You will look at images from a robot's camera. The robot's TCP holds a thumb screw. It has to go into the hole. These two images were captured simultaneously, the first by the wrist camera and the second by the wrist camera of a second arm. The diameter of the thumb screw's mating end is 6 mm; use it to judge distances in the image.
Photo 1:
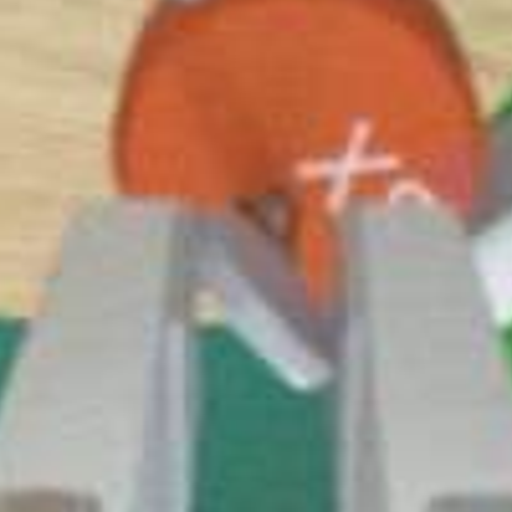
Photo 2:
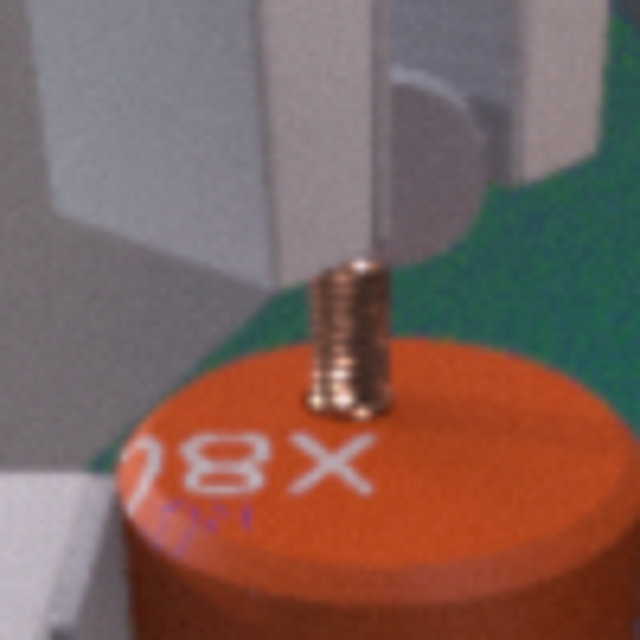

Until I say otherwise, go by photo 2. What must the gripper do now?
It's lined up and straight, so guide it straight in.
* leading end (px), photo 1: (268, 213)
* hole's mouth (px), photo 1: (266, 216)
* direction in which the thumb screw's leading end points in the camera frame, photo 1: [-0.02, -0.46, 0.89]
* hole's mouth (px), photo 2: (349, 399)
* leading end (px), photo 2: (351, 400)
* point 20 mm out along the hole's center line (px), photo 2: (346, 144)
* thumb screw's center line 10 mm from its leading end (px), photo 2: (350, 276)
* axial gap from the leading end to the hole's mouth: 0 mm
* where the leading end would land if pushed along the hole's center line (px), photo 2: (351, 401)
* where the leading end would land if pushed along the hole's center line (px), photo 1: (268, 212)
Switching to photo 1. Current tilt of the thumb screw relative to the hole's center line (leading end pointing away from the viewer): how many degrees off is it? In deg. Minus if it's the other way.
0
